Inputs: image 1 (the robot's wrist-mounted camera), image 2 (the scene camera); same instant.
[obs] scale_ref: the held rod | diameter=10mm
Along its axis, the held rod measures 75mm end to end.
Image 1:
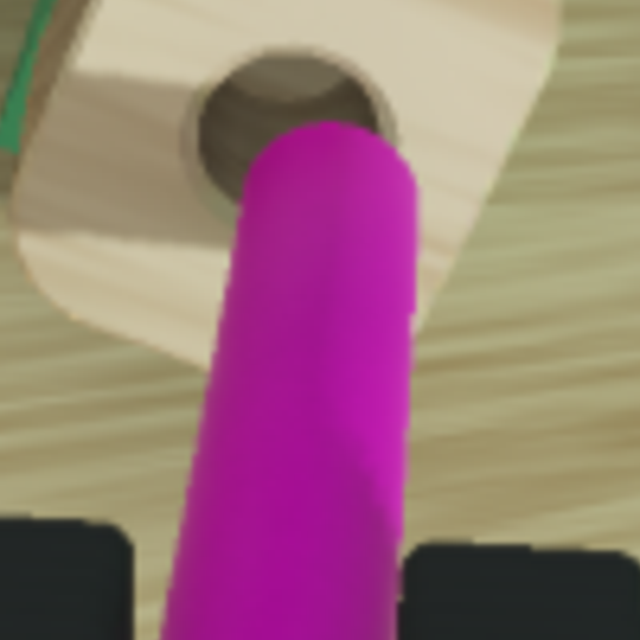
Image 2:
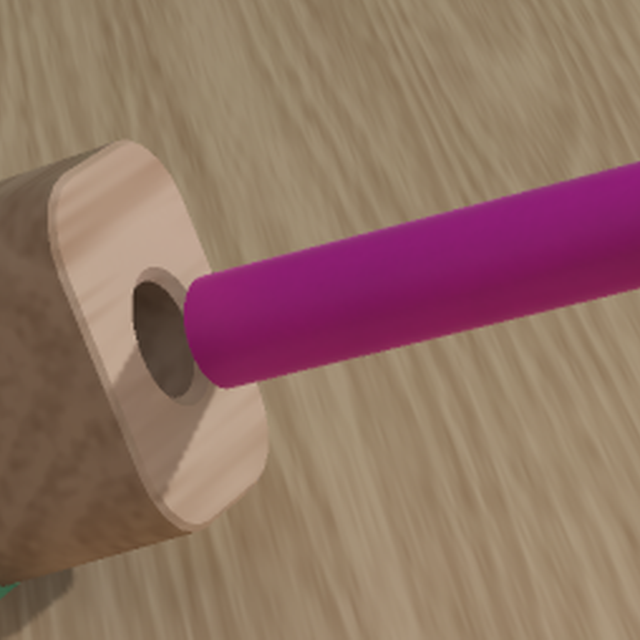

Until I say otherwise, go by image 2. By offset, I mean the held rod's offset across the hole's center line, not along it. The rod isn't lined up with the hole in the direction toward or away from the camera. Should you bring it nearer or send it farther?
Nearer

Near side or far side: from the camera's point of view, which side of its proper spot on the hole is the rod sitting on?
Far side

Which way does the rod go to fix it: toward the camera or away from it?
Toward the camera, 3.3 mm.

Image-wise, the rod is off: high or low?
Low

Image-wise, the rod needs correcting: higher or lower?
Higher

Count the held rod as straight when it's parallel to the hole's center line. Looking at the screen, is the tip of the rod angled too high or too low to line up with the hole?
Too high

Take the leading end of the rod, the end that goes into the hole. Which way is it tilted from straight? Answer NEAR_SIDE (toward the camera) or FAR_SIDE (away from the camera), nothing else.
FAR_SIDE

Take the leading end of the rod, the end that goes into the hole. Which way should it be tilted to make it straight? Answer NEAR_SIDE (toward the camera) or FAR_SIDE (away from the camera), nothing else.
NEAR_SIDE

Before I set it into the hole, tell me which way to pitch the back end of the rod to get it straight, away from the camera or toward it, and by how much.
Away from the camera by 4°
